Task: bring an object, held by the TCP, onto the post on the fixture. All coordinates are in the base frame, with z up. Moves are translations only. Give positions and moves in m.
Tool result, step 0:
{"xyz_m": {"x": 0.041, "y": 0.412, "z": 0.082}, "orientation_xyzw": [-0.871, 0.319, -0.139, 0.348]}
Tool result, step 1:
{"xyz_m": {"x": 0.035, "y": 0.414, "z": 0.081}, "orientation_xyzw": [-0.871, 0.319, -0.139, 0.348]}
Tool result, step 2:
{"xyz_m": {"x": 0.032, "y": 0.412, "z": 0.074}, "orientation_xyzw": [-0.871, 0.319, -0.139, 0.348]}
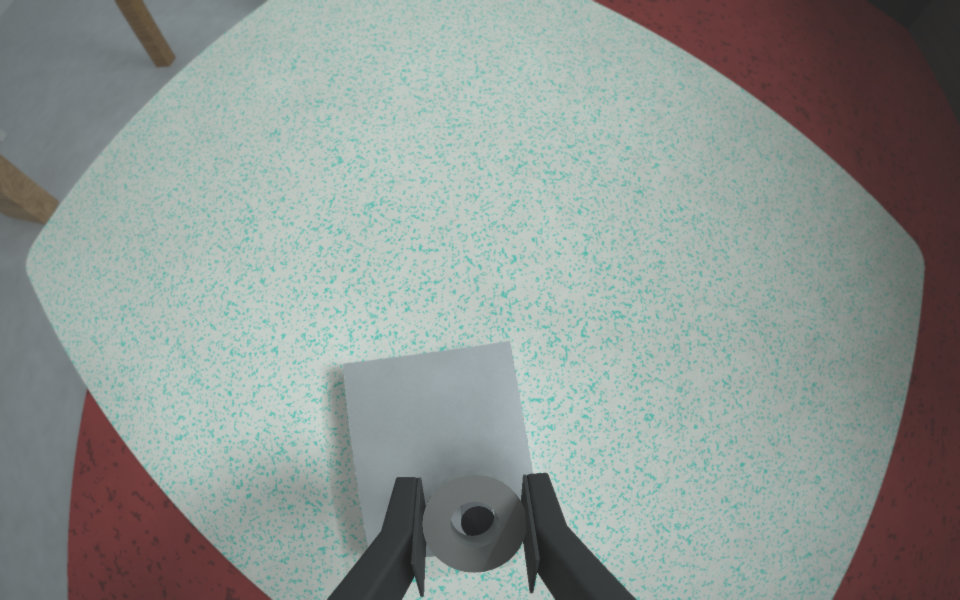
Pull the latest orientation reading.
[-0.871, 0.319, -0.139, 0.348]
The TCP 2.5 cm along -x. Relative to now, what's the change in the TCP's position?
{"x": -0.025, "y": 0.000, "z": 0.000}
